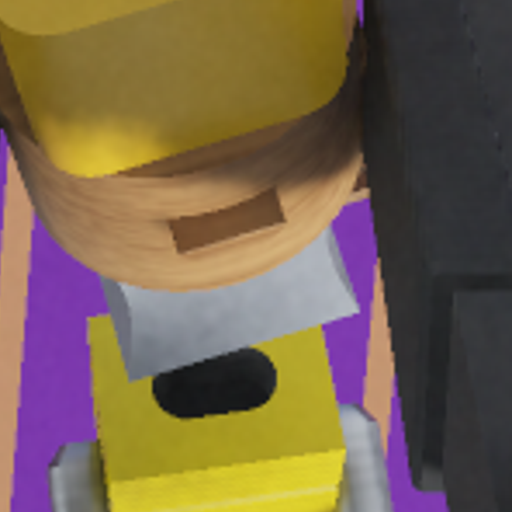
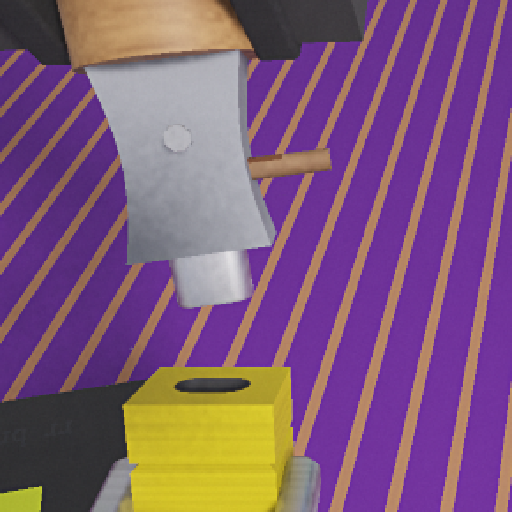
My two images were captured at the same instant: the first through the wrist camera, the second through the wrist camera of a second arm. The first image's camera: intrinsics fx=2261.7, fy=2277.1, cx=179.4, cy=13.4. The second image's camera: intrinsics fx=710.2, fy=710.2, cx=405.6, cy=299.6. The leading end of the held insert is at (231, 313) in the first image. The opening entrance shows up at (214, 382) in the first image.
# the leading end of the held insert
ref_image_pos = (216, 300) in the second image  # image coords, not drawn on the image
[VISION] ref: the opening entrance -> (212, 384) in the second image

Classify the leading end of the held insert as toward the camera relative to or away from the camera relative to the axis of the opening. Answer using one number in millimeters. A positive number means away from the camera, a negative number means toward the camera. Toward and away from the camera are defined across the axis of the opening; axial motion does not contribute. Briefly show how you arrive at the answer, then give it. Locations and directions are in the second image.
The second image: tip at (216, 300), opening at (212, 384)
The first image: tip at (231, 313), opening at (214, 382)
Let g be the gap along the axis, d the offset away from the second image's camera, and s the offset to the right in the second image
s ≈ 1.4 mm
In the second image it looks 12.0 mm out along the axis: 0.94 g + 0.35 d = 12.0
In the first image it looks 5.7 mm out along the axis: 0.37 g + 0.82 d + 0.44 s = 5.7
Solving: g = 12.6 mm, d = 0.5 mm
Answer: 0.5
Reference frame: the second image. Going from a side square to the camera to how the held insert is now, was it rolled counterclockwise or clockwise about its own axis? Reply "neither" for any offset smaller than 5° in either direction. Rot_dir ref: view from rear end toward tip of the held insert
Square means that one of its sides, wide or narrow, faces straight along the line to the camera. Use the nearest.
Clockwise
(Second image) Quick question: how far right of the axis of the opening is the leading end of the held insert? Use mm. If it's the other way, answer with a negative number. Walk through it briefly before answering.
Tip at (216, 300), opening at (212, 384)
Gap along the axis ≈ 12.7 mm
Pushed straight in, it lands at (222, 382)
Its miss has a component of 9.8 px right
Scale that way ≈ 7.01 px/mm
Offset = 9.8 / 7.01 = 1.4 mm
Answer: 1.4
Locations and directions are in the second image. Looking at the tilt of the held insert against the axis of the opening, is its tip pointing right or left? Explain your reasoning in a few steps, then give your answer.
Tip at (216, 300)
30 mm back along its center line: (176, 84)
If it were straight, that would be at (202, 82)
The difference has a component of 26.1 px left
At about 7.8 px/mm, that's 26.1 / 7.8 = 3.3 mm
Its rear end leans asin(3.3 / 30) = 6° that way, so its tip points right
Answer: Right
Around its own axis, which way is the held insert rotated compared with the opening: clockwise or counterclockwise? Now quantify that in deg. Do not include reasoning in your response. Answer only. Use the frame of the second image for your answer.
Counterclockwise, 7°
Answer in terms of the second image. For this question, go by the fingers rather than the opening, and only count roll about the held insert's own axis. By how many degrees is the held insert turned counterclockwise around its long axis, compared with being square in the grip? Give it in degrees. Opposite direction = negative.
16
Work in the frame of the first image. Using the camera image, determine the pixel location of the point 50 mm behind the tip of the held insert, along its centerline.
(164, 14)
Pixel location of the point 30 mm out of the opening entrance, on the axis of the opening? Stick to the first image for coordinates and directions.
(223, 233)
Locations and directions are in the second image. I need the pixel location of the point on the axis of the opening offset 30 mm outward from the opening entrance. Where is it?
(197, 179)
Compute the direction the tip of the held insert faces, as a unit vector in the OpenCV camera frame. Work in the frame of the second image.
[0.11, 0.96, 0.25]
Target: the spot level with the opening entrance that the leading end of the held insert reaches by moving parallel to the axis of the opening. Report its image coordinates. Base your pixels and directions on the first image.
(227, 372)
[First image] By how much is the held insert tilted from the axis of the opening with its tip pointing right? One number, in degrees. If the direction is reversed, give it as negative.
6
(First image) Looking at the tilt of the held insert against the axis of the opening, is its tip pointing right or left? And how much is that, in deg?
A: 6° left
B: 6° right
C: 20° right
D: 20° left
B
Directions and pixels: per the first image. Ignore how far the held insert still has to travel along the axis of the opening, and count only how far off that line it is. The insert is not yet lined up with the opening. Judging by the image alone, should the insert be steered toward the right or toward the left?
Toward the left
